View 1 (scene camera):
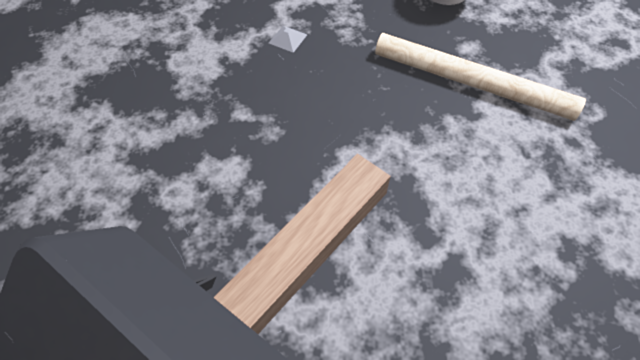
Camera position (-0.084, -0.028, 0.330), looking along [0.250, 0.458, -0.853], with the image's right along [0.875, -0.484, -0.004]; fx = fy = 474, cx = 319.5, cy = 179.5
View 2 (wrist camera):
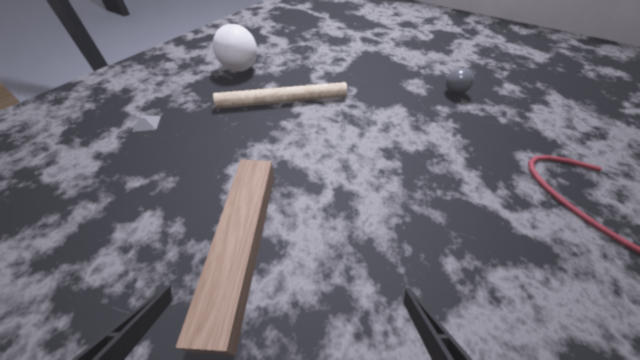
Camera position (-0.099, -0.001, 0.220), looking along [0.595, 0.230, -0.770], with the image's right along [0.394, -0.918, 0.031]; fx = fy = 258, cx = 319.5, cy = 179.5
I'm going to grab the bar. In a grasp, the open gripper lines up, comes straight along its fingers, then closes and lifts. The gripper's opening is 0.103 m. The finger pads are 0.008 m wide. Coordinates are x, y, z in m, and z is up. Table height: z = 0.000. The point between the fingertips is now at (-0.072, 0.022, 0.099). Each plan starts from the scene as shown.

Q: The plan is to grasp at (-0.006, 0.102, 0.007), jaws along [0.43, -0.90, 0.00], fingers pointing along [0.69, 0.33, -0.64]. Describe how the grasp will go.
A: It's held firmly, and lifts cleanly.

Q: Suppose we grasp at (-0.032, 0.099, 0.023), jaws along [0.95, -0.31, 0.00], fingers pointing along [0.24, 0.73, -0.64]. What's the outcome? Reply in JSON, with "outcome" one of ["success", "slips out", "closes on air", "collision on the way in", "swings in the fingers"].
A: {"outcome": "slips out"}

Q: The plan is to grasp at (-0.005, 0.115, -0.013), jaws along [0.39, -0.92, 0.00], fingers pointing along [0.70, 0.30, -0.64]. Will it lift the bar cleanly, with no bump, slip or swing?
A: No

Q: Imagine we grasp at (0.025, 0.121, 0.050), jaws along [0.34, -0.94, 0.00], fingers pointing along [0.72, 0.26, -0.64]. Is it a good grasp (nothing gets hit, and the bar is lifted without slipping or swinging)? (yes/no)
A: no

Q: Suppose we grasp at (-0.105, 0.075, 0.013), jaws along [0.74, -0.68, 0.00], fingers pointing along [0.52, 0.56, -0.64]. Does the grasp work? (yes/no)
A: no

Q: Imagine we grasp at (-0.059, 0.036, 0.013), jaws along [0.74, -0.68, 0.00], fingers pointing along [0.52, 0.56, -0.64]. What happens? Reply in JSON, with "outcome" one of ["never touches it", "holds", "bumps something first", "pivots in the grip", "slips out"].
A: {"outcome": "bumps something first"}
